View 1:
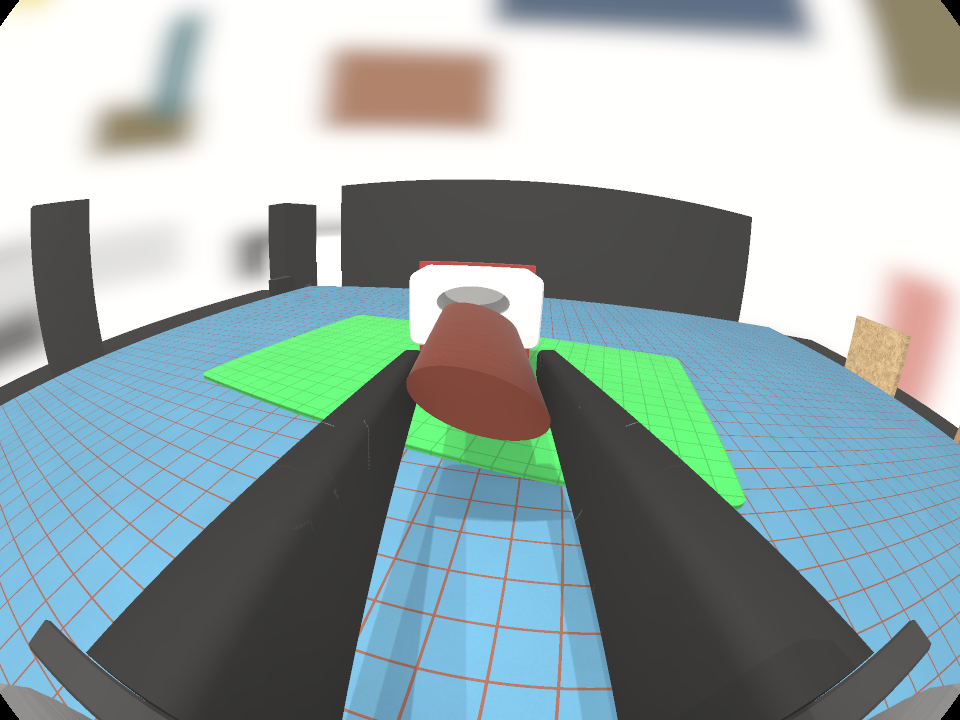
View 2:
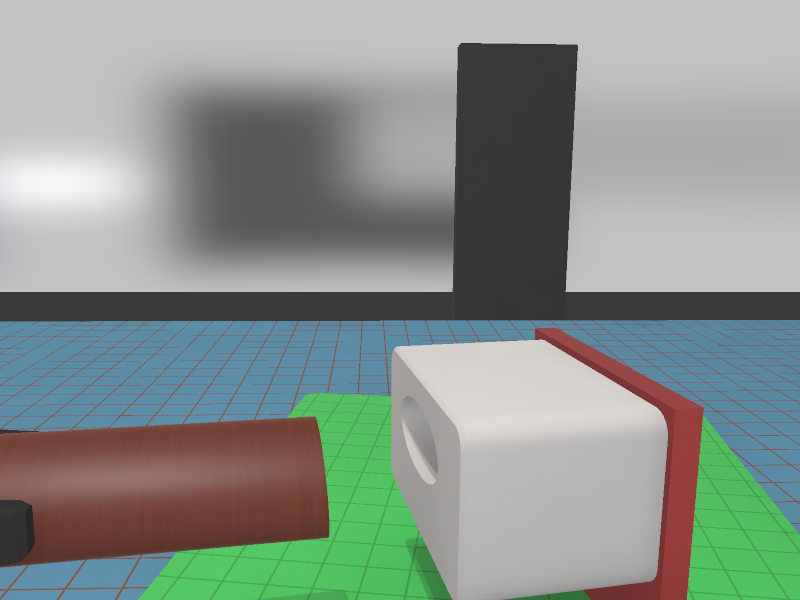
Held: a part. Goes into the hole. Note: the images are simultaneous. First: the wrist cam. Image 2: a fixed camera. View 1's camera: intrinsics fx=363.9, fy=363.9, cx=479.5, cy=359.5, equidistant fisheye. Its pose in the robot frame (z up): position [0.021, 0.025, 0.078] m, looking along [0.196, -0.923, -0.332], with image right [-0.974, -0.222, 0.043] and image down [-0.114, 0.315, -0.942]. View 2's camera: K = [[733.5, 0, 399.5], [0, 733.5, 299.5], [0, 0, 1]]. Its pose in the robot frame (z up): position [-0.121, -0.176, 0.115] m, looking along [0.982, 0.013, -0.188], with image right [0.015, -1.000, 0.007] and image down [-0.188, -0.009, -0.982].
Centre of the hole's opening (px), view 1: x=473, y=302
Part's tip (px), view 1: x=480, y=324
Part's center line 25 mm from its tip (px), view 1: x=480, y=336
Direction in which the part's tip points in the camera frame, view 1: [0.00, -0.32, 0.95]
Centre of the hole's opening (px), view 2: x=417, y=437
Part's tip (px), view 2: x=320, y=472
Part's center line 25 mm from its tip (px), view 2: x=223, y=479
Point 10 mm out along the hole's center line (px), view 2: x=382, y=440
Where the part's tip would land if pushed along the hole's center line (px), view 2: x=421, y=464
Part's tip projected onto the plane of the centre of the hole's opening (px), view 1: x=480, y=313

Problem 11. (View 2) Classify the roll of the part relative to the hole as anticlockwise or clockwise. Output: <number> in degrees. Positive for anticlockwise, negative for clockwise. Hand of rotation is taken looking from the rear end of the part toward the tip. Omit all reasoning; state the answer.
-18

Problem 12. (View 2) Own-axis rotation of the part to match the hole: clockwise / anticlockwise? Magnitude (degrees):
18 degrees anticlockwise

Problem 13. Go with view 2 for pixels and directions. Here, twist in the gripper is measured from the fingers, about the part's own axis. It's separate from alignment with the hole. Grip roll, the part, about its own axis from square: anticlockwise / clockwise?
Clockwise

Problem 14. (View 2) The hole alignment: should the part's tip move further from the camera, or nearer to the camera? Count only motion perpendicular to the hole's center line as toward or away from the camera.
Further

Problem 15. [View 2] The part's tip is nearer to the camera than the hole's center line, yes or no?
Yes

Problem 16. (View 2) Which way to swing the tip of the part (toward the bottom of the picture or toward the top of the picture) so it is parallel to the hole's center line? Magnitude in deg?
0 degrees
